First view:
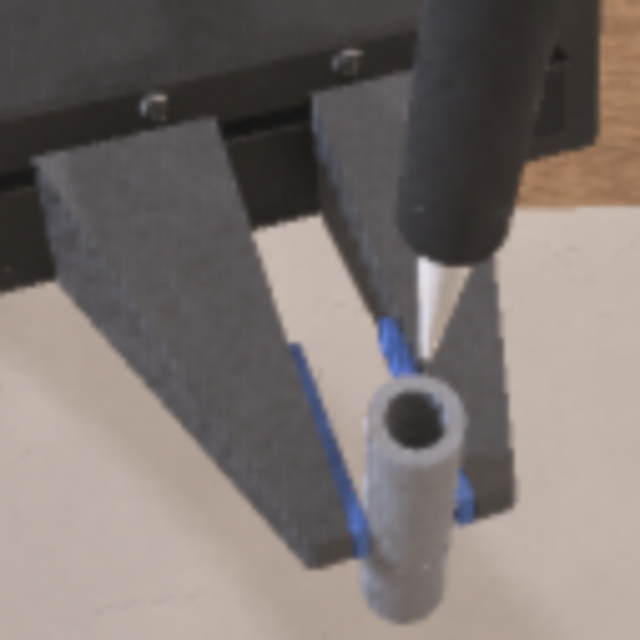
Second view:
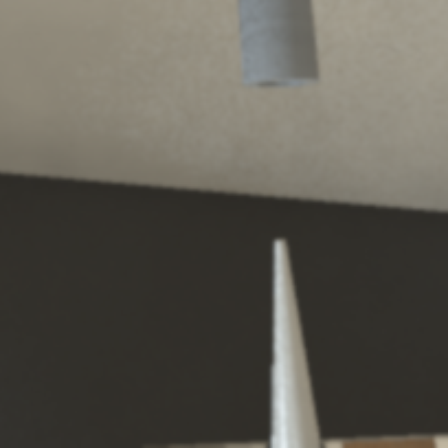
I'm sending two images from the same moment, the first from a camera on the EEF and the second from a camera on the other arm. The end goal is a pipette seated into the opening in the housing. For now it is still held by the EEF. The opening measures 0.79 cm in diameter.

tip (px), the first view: (427, 353)
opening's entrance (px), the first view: (415, 419)
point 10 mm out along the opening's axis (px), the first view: (419, 375)
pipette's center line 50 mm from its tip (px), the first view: (478, 76)
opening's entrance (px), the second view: (281, 83)
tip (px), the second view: (280, 240)
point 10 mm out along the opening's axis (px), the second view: (286, 151)
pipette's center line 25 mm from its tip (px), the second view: (295, 435)
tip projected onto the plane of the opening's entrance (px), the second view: (269, 87)
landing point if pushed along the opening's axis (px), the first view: (418, 456)
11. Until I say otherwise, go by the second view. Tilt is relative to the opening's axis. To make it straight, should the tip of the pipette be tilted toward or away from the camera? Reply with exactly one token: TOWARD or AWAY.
AWAY
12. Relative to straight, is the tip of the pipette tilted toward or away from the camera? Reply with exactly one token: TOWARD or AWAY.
TOWARD
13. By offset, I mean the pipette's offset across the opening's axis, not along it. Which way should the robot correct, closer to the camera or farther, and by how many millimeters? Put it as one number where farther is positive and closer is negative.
-4 mm
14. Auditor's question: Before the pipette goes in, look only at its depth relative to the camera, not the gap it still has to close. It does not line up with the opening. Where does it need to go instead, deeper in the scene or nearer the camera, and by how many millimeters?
Nearer the camera, 4 mm
